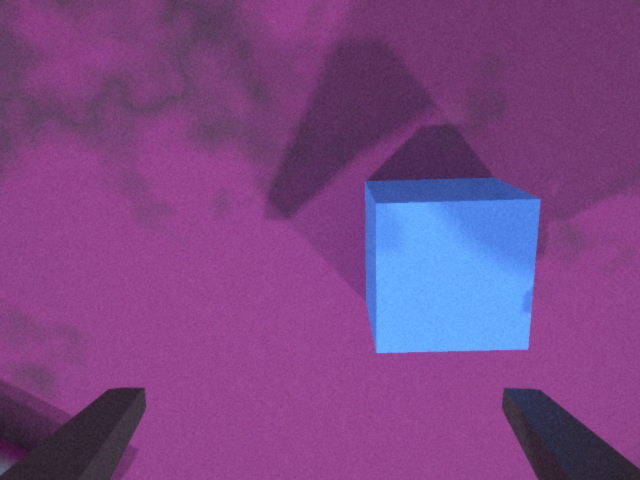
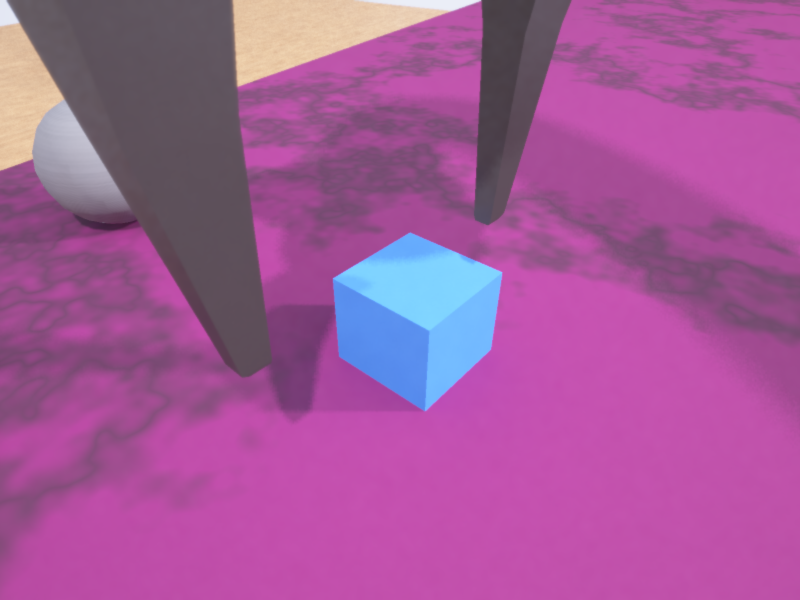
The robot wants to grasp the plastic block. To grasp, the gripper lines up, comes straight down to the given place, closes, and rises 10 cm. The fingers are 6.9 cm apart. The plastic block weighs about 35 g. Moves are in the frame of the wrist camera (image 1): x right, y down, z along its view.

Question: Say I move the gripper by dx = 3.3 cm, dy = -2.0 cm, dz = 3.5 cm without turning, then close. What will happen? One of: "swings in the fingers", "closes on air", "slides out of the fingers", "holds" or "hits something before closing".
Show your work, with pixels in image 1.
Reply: Open fingertips: (316, 278) and (582, 278)
Their height above the table: 1.3 cm
Way in: clear.
The fingers overlap it by 1.7 cm from their tips.
Width at the pads: 3.5 cm
Once gripped, the pads press on it head-on.
Weight: about 35 g
Center of mass: (440, 258), 0.6 cm horizontally from the middle of where it's gripped
The pads can hold that.
Answer: holds
